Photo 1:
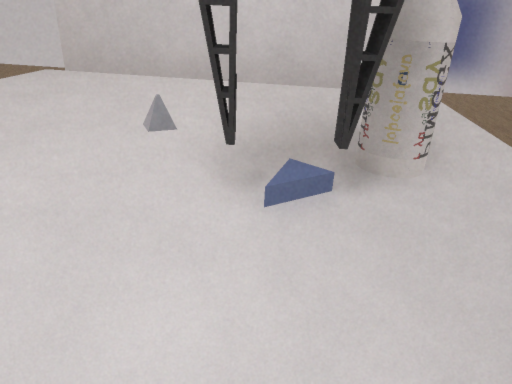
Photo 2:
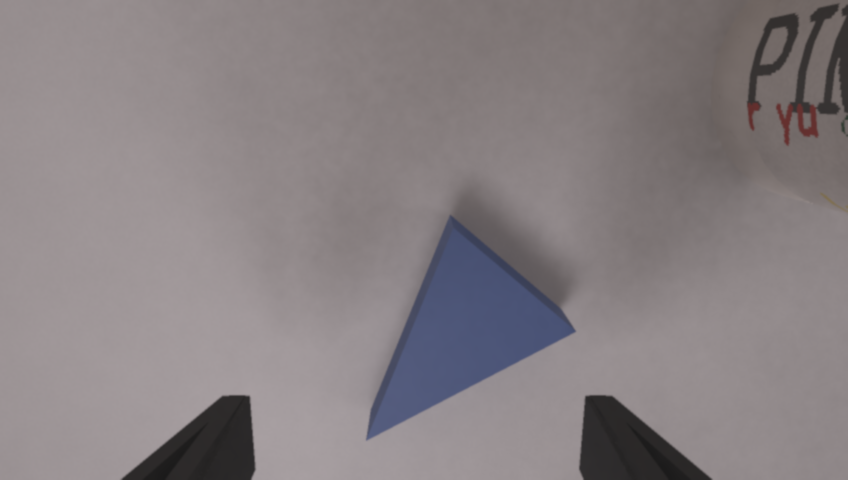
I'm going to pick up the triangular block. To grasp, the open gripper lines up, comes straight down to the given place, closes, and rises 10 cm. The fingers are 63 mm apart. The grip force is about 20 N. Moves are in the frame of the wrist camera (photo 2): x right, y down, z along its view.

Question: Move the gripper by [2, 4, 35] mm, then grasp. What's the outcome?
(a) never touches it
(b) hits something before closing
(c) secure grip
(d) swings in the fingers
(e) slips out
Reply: c

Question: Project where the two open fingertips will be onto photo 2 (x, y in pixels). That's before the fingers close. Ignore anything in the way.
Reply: [304, 401] and [553, 401]

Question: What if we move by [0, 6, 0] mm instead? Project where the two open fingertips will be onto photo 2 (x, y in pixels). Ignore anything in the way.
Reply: [253, 462] and [581, 462]

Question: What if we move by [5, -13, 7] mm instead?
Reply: [288, 356] and [597, 357]

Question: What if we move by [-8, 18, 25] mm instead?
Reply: [249, 473] and [516, 472]
